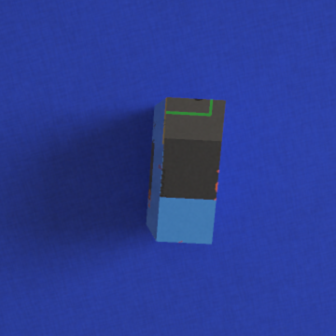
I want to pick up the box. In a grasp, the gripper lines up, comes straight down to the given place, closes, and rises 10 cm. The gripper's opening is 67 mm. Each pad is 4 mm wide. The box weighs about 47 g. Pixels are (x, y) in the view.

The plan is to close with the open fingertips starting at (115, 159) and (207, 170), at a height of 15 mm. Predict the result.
It's held firmly, and lifts cleanly.
